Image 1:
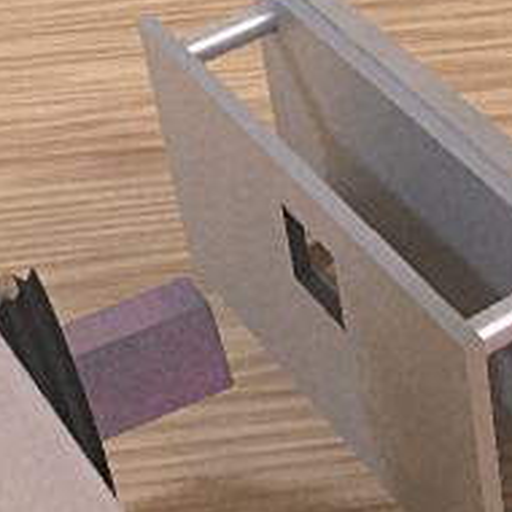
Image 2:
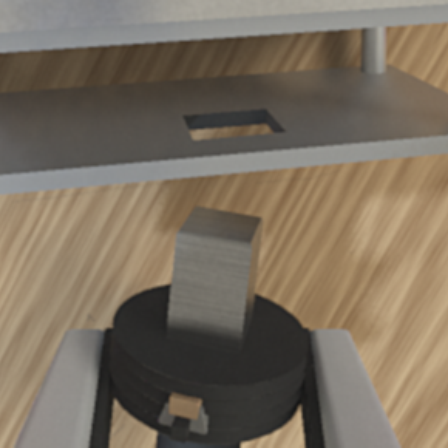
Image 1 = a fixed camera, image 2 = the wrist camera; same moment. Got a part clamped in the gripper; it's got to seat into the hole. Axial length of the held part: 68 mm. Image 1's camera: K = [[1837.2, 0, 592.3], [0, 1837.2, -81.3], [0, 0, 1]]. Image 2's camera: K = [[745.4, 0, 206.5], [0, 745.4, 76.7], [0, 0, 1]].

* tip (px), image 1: (211, 329)
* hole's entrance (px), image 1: (313, 267)
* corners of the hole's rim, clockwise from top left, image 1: (280, 202), (332, 256), (345, 332), (294, 277)
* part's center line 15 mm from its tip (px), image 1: (103, 373)
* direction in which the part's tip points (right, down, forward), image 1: [0.87, -0.30, 0.39]
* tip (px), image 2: (221, 223)
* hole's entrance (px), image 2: (232, 139)
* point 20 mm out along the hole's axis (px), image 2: (236, 256)
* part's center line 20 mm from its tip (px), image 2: (210, 332)
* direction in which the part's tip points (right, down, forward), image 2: [0.10, -0.98, -0.19]
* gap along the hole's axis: 15.4 mm
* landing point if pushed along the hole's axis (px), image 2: (218, 134)
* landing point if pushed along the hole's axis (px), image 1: (309, 277)
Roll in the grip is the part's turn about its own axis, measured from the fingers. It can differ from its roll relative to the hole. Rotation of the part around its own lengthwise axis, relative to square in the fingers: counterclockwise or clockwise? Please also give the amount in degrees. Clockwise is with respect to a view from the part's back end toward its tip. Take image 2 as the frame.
13° counterclockwise
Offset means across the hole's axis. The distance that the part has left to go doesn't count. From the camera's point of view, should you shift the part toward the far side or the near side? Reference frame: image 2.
The near side
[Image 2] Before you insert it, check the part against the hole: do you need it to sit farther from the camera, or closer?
Closer
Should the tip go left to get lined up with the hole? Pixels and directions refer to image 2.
no
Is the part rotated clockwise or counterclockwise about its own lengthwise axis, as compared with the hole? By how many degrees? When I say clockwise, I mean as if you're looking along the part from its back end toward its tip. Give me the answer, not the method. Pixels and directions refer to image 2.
21° counterclockwise
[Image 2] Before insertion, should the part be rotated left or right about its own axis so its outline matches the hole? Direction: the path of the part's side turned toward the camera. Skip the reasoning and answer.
right
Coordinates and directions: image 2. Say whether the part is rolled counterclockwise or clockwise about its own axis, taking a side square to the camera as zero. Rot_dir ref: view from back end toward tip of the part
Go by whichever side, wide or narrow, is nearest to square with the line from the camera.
counterclockwise
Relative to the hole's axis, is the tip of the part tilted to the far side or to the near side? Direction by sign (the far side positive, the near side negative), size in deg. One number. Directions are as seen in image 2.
1
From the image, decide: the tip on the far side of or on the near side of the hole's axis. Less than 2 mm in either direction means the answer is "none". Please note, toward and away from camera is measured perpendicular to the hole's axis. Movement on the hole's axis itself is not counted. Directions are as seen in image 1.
far side
